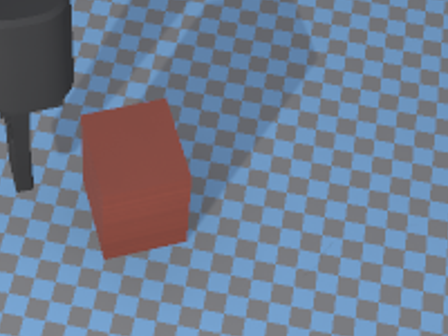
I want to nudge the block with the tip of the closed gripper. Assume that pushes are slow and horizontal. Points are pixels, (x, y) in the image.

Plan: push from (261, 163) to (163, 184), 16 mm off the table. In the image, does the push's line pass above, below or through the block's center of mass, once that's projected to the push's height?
Through it

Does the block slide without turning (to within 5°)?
Yes.
